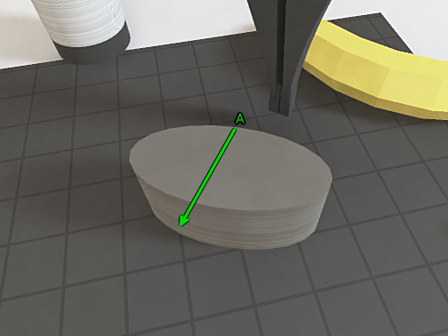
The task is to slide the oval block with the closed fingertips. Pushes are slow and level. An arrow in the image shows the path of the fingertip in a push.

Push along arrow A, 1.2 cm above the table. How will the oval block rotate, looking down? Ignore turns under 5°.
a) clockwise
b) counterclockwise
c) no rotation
b

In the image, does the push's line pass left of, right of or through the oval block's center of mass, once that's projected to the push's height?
Left of it

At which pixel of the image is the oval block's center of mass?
[230, 188]

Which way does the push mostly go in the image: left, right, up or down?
down
